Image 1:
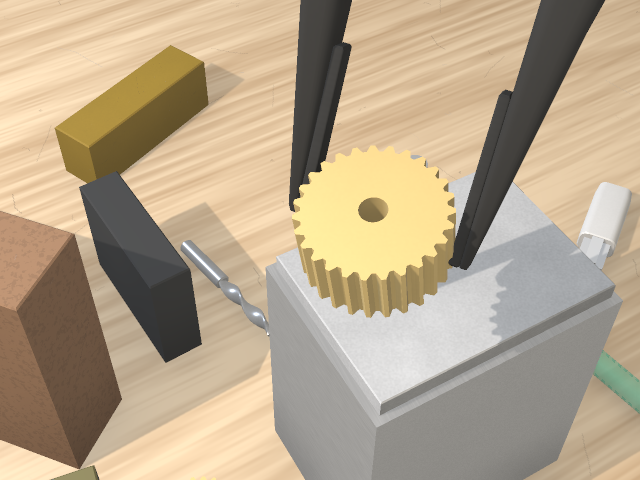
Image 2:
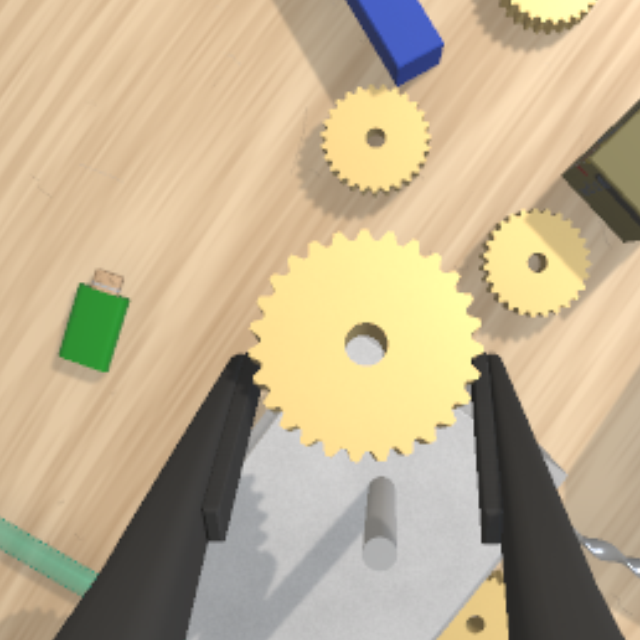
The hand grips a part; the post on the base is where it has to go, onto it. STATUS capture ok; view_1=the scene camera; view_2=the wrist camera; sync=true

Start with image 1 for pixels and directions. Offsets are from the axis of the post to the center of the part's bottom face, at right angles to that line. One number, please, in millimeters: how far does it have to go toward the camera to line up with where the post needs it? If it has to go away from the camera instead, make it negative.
-32.9 mm
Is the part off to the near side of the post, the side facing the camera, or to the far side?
near
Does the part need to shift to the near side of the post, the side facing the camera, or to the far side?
far
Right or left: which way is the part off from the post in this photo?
It's off to the left.
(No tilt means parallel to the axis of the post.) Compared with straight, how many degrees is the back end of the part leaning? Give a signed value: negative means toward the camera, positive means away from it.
-9°
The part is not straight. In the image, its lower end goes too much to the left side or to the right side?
right
